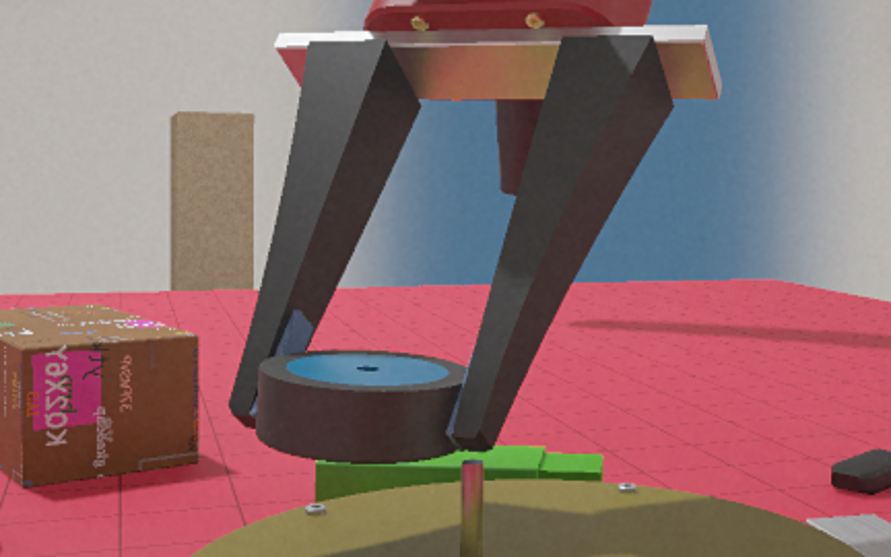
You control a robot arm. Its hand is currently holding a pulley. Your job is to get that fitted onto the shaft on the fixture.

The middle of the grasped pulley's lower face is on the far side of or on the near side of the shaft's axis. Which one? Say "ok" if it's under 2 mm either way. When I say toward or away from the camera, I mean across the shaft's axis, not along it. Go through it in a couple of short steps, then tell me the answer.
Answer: Bottom at (364, 436), shaft at (472, 462)
Gap along the axis ≈ 2.8 mm
Pushed straight on, it lands at (363, 448)
Its miss has a component of 15.0 px to the far side
Scale that way ≈ 1.05 px/mm
Offset = 15.0 / 1.05 = 14.3 mm
Answer: far side
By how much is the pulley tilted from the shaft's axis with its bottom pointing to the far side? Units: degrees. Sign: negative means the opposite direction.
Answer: +1
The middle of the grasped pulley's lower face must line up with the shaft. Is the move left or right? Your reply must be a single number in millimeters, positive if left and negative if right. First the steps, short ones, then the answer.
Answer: Bottom at (364, 436), shaft at (472, 462)
Gap along the axis ≈ 2.8 mm
Pushed straight on, it lands at (363, 448)
Its miss has a component of 108.9 px left
Scale that way ≈ 4.46 px/mm
Offset = 108.9 / 4.46 = 24.4 mm
Answer: -24.4
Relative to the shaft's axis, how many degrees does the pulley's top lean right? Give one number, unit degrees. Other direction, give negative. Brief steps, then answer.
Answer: Bottom at (364, 436)
10 mm back along its center line: (366, 394)
If it were straight, that would be at (364, 393)
The difference has a component of 2.3 px right
At about 4.42 px/mm, that's 2.3 / 4.42 = 0.5 mm
Its top leans asin(0.5 / 10) = 3° that way, so its bottom points left
Answer: +3
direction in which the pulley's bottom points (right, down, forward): [-0.07, 1.00, 0.06]
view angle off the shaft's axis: 76°
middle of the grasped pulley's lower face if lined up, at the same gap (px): (472, 449)
